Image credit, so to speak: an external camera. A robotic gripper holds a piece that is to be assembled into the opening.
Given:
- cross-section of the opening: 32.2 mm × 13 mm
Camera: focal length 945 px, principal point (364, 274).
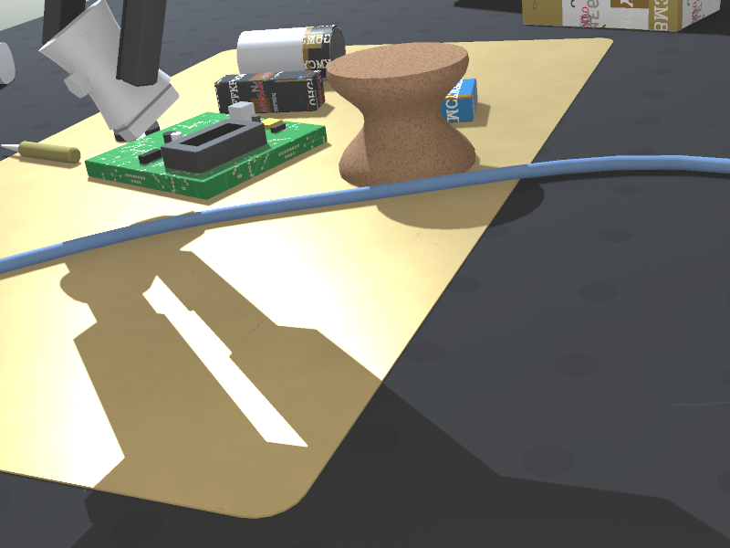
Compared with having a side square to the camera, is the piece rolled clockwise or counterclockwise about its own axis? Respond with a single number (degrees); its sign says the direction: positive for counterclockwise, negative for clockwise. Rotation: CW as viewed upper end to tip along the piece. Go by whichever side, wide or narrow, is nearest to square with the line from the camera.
26.2
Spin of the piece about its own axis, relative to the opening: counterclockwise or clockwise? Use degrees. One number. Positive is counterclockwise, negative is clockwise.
-5.0
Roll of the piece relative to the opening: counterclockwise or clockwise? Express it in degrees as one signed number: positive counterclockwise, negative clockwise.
-5.0
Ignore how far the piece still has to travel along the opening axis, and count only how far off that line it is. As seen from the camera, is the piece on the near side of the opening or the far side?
near
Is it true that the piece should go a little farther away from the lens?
Yes
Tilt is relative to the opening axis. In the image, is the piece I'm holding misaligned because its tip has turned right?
Yes
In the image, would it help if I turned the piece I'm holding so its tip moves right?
No
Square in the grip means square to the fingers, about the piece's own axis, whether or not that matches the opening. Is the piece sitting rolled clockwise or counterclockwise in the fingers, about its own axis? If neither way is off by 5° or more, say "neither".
neither
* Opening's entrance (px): (213, 134)
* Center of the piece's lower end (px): (154, 119)
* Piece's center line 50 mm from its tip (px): (74, 27)
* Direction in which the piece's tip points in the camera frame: [0.58, 0.70, 0.42]
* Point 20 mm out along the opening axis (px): (204, 92)
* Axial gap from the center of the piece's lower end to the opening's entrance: 16.8 mm
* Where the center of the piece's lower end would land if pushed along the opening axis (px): (162, 155)
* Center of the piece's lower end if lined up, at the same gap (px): (206, 99)
